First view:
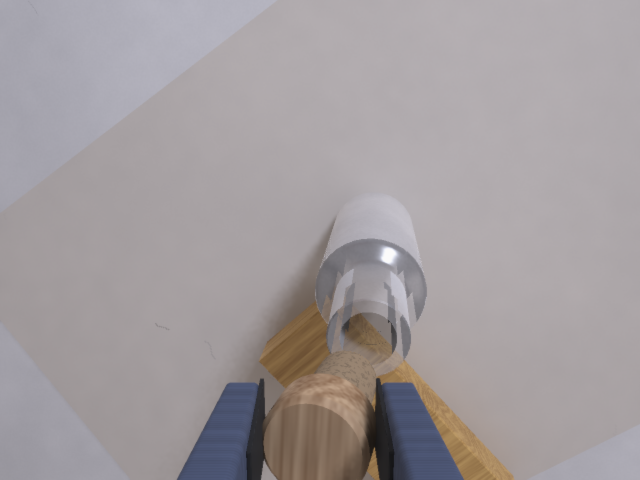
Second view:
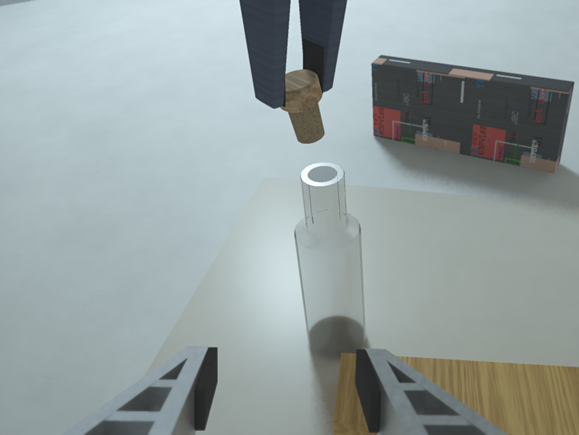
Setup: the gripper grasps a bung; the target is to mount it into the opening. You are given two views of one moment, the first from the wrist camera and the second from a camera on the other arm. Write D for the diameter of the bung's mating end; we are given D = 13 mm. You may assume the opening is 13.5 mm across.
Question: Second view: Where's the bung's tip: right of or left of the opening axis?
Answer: left
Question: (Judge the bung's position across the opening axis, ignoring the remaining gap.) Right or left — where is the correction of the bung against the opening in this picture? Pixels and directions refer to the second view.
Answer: Right
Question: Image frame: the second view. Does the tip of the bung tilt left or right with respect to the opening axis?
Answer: right
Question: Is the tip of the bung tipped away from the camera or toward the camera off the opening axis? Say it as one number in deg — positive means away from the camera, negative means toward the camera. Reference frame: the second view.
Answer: 3
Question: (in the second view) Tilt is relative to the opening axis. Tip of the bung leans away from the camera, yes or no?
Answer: Yes
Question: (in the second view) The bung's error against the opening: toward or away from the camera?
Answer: Toward
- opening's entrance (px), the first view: x=368, y=339
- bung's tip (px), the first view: x=347, y=379
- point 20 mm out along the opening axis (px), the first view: x=366, y=379
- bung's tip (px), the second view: x=310, y=135
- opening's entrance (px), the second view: x=322, y=173
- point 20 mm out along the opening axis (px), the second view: x=318, y=135
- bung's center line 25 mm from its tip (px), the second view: x=296, y=84
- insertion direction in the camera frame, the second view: [0.11, 0.79, 0.60]
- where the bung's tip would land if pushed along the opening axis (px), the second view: x=314, y=176
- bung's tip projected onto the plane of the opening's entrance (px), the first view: x=351, y=336
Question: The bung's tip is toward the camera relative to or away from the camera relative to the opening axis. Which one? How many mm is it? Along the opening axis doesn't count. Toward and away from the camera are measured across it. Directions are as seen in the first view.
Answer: toward, 0.4 mm
